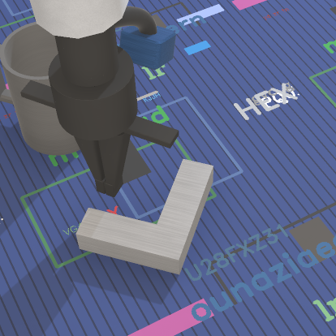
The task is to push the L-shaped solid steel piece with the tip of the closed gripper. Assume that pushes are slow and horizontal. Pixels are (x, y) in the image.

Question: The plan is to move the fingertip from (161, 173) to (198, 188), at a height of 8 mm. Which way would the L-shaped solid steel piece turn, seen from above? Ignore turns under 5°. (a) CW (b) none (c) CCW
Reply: a
